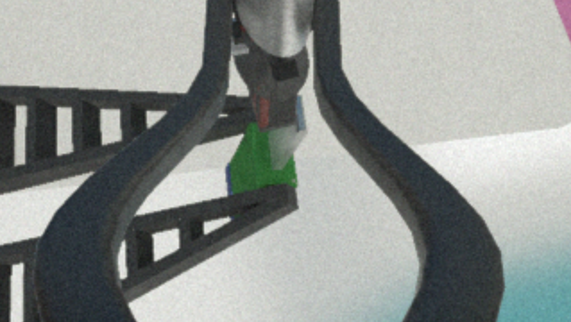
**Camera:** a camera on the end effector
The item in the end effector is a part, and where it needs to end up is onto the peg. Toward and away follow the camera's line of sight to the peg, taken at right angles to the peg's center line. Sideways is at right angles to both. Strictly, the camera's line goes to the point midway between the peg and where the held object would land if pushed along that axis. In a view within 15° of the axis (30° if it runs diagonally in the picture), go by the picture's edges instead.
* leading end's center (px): (268, 99)
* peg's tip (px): (300, 113)
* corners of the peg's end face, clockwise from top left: (294, 96), (300, 96), (305, 130), (299, 130)
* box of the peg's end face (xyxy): [294, 96, 305, 130]
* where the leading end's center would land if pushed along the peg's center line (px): (267, 102)
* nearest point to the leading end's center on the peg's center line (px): (301, 110)
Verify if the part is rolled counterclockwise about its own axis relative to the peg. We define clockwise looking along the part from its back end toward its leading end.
yes
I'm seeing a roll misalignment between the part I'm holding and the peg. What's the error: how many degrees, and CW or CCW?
6.9° CCW
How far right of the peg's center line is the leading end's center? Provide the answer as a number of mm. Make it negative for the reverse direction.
-6
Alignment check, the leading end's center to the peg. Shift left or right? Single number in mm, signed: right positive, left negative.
6
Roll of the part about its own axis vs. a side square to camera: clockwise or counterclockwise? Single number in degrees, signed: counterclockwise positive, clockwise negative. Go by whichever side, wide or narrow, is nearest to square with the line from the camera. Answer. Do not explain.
16.7
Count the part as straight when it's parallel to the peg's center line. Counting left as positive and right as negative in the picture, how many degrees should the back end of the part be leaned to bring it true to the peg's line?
-11.4°
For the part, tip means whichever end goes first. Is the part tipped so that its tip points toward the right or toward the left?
Its tip points toward the right.
